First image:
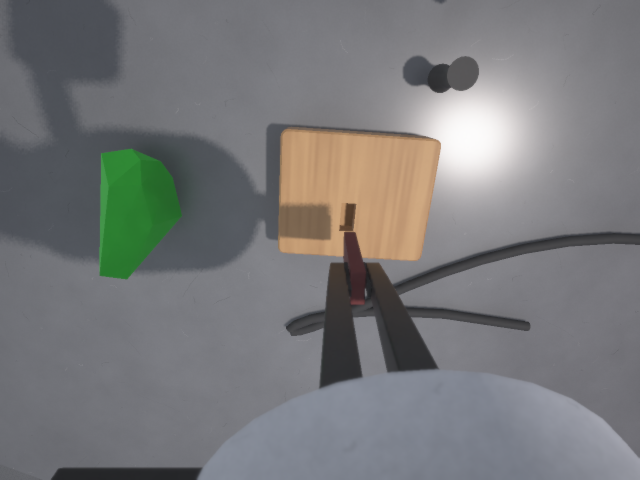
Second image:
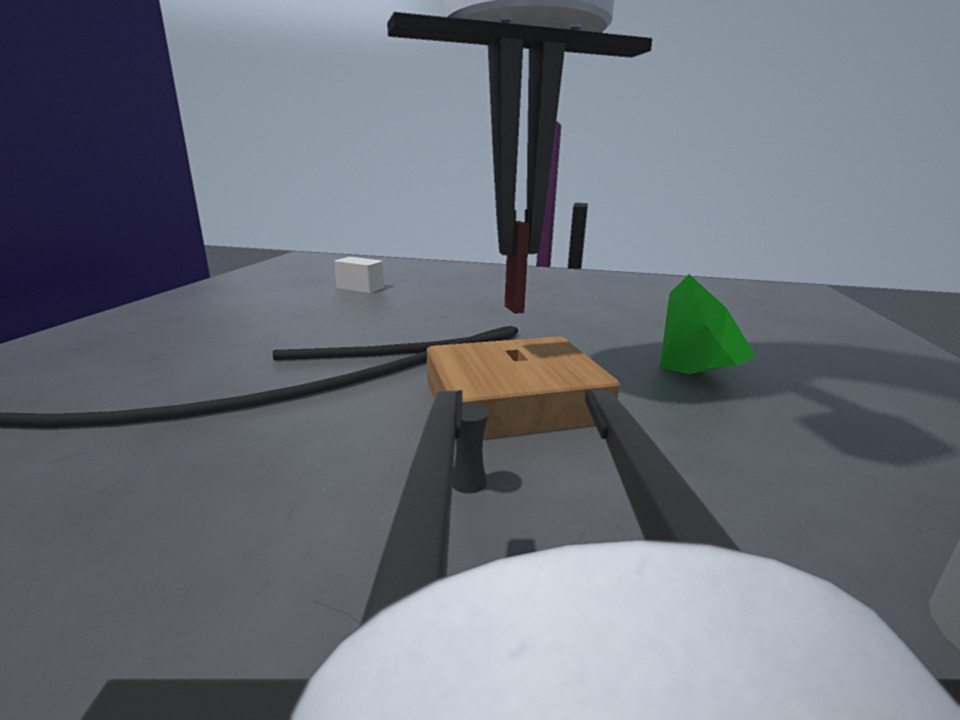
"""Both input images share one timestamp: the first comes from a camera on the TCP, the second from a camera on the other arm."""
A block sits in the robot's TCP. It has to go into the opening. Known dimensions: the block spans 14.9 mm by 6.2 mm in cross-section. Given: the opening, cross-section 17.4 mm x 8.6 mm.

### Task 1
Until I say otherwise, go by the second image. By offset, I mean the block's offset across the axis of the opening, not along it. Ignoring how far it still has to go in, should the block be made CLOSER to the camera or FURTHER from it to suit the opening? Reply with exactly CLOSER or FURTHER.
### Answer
CLOSER
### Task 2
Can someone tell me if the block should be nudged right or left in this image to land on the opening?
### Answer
It should be nudged right.
